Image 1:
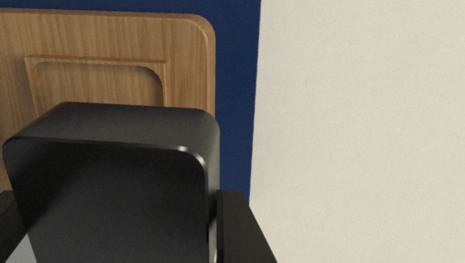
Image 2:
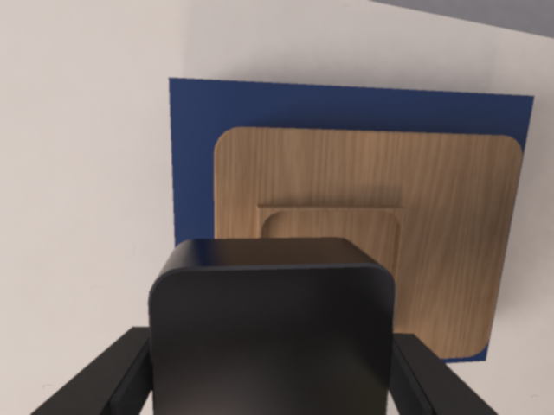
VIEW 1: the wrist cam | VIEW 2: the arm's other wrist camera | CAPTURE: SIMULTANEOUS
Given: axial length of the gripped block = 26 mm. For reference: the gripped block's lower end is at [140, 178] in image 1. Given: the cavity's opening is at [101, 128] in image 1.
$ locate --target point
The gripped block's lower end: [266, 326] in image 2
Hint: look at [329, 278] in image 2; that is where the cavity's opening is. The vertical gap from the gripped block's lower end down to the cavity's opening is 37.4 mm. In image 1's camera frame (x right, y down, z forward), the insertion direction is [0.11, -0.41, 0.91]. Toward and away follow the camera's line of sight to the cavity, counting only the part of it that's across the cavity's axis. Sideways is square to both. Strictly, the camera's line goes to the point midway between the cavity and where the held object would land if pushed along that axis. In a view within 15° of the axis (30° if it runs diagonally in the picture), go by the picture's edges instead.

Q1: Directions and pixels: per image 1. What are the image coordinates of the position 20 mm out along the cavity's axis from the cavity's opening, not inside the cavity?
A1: [80, 147]
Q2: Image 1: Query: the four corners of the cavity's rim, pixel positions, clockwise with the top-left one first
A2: [26, 60], [161, 66], [168, 188], [52, 178]
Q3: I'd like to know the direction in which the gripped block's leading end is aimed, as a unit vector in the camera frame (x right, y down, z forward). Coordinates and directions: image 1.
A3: [0.11, -0.46, 0.88]
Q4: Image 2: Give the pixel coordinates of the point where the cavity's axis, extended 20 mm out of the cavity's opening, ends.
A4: [344, 301]
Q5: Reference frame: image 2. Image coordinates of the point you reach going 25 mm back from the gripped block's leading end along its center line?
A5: [276, 379]
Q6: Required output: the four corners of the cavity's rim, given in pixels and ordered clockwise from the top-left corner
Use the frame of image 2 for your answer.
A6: [261, 210], [402, 211], [388, 337], [258, 344]
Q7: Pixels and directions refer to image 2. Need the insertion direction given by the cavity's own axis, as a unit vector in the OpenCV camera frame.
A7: [-0.13, -0.21, 0.97]
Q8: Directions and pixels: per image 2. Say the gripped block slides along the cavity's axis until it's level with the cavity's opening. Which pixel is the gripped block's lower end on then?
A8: [257, 277]
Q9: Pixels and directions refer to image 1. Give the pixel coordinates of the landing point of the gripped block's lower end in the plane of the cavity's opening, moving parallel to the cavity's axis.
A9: [167, 135]
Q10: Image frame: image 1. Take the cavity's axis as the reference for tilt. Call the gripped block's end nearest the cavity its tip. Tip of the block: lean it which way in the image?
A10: Right
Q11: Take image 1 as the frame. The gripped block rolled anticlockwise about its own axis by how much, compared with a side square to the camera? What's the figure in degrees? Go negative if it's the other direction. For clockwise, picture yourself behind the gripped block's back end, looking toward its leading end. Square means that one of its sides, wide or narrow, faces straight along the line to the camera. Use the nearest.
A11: +30
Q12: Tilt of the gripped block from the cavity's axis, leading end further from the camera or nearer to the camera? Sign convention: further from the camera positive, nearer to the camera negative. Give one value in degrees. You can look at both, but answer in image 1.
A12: -2
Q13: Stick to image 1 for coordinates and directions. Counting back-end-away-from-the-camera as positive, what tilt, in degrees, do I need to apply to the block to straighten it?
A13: -2 degrees
